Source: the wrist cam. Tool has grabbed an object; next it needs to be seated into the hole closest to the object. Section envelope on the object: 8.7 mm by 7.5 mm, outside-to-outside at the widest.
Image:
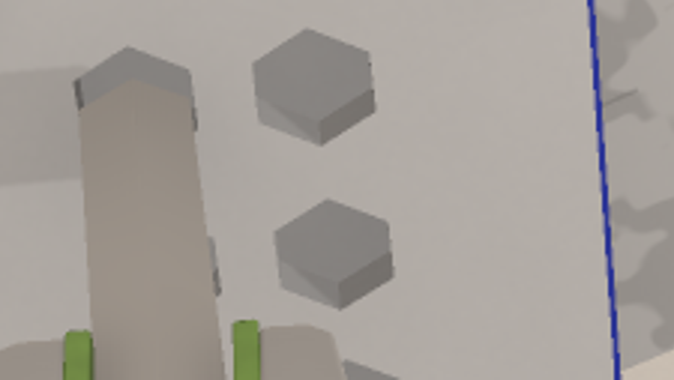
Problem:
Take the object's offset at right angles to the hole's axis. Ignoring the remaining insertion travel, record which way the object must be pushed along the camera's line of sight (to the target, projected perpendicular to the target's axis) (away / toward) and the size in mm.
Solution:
Toward, 1.0 mm
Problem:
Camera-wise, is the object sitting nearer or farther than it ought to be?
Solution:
farther
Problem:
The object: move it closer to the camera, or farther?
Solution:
Closer
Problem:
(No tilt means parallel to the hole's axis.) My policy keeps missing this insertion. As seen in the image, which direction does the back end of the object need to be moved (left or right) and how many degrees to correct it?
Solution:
Left, 6 degrees
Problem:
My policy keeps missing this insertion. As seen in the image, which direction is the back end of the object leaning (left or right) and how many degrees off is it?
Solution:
Right, 6 degrees
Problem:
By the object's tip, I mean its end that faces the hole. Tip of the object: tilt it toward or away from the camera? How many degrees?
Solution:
Away, 8°
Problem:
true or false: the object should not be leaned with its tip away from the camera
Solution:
false
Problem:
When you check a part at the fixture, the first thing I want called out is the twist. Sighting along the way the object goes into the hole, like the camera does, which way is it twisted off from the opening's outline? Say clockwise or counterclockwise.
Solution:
clockwise
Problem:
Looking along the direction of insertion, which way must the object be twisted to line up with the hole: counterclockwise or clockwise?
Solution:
counterclockwise
